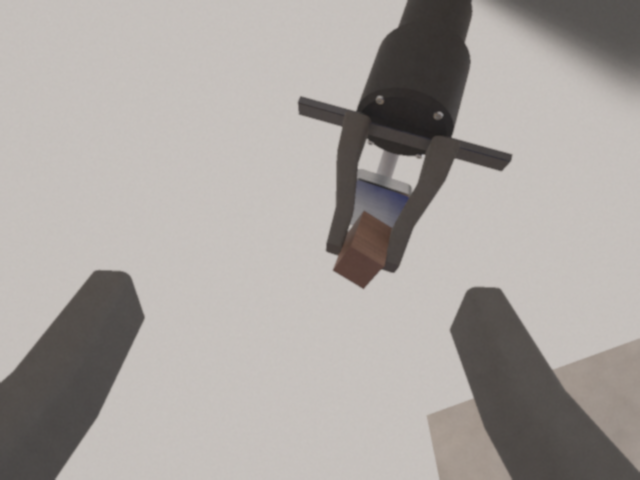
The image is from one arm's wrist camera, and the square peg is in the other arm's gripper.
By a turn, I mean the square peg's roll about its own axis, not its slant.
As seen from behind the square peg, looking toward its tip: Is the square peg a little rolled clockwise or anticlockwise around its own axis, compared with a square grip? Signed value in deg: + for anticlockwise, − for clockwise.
+17

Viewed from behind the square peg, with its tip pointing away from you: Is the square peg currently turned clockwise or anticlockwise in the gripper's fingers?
Anticlockwise

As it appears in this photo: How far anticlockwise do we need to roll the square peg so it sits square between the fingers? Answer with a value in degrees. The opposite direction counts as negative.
+17
